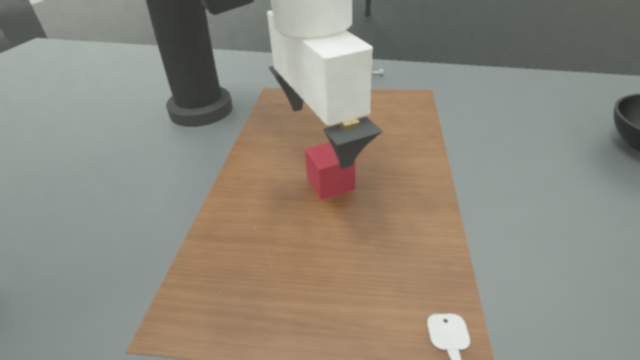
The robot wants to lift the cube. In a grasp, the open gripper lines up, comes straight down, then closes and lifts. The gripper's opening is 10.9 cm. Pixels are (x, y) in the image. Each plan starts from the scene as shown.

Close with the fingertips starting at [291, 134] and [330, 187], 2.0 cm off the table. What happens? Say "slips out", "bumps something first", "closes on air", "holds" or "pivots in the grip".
holds

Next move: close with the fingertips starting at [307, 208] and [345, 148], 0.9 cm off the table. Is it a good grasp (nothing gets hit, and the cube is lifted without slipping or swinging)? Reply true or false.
true

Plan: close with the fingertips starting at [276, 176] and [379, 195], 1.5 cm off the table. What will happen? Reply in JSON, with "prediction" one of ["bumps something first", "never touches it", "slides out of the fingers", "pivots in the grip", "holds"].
{"prediction": "slides out of the fingers"}
